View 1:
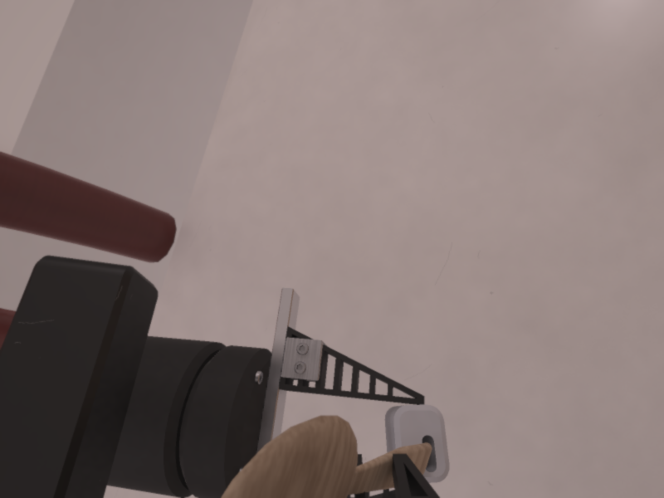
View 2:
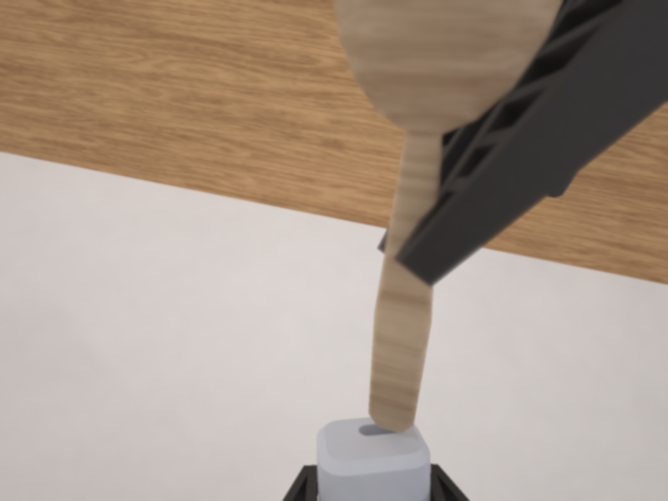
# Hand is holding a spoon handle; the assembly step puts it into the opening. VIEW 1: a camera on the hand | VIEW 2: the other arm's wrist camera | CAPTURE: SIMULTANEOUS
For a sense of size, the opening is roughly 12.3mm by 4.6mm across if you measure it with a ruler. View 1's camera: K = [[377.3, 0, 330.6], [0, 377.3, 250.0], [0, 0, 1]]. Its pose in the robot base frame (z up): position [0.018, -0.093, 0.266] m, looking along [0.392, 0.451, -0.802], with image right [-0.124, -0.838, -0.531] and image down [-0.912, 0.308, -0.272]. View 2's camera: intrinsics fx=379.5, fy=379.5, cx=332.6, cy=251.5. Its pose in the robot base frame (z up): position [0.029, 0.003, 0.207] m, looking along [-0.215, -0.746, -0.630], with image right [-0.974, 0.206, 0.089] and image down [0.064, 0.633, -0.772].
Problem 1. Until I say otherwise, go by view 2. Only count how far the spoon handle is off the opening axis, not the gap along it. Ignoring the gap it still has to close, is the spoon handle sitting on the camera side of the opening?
Yes

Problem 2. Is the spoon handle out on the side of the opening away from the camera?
No

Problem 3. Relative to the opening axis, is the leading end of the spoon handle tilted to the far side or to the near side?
far side

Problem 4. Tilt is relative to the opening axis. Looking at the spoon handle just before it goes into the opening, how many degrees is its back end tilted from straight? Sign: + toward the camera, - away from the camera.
+24°

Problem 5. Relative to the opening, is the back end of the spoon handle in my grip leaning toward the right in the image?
Yes

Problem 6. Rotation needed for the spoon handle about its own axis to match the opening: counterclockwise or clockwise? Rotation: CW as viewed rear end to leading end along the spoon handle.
counterclockwise

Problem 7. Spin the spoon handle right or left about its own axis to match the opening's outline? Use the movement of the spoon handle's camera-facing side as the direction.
right

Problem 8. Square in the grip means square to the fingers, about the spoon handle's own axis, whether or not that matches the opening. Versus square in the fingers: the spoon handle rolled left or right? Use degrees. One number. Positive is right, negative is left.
-27
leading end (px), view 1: [426, 458]
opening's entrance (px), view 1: [429, 453]
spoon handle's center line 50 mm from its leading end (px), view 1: [382, 471]
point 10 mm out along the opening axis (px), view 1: [435, 456]
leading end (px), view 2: [389, 426]
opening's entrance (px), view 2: [382, 428]
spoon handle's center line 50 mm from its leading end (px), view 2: [408, 260]
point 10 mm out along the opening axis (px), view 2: [382, 392]
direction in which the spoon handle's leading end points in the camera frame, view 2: [0.02, 0.84, 0.55]
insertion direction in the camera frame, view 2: [0.03, 0.99, 0.16]
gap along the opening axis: 1.6 mm
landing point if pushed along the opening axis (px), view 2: [389, 432]
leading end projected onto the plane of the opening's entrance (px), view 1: [425, 457]
